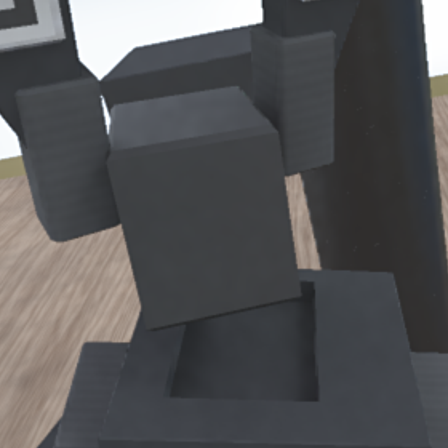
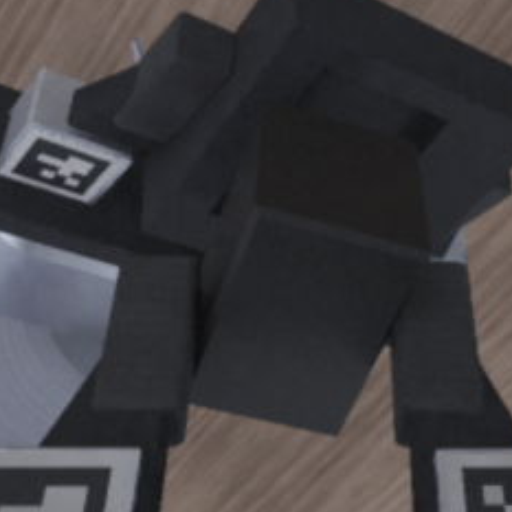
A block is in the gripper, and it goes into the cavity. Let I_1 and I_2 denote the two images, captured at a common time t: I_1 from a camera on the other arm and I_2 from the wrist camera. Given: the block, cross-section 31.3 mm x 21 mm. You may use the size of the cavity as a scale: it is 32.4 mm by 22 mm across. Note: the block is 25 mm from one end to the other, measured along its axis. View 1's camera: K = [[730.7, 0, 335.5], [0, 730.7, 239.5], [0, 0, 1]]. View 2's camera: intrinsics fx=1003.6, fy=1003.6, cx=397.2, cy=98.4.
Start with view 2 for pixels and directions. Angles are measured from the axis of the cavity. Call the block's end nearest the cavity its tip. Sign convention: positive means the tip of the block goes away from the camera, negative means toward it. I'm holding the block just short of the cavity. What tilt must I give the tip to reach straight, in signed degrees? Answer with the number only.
-11
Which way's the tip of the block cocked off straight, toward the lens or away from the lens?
Away
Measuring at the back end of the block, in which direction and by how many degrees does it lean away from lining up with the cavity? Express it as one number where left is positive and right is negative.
+5°
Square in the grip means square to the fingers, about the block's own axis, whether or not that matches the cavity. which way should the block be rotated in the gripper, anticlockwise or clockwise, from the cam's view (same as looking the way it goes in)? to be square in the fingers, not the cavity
anticlockwise
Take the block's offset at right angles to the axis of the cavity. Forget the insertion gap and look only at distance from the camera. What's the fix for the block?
Move it away from the camera.
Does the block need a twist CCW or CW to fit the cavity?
It needs a 13° twist CW.
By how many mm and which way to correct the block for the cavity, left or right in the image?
4.3 mm right
